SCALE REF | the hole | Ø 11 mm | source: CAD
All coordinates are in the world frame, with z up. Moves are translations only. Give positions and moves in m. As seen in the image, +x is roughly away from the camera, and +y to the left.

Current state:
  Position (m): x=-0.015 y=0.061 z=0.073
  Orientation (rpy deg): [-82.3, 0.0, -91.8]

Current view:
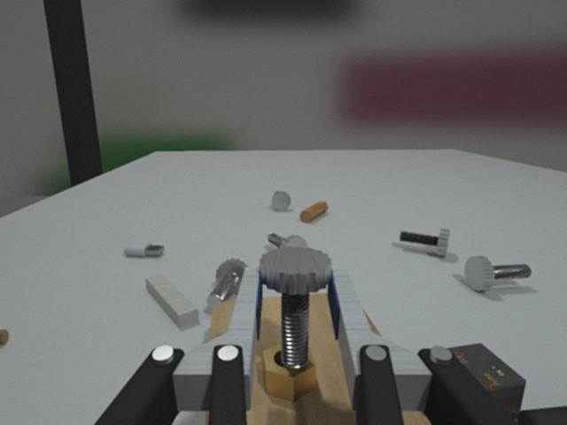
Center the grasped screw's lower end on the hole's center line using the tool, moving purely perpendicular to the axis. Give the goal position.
x=-0.014 y=0.063 z=0.073
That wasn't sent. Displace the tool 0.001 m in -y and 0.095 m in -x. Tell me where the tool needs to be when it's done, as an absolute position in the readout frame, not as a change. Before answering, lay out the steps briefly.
Now at x=-0.015 y=0.061 z=0.073
Move by x=-0.095 y=-0.001 z=0.000
x: -0.015 - 0.095 = -0.110
y: 0.061 - 0.001 = 0.060
z: 0.073 + 0.000 = 0.073
Answer: x=-0.110 y=0.060 z=0.073
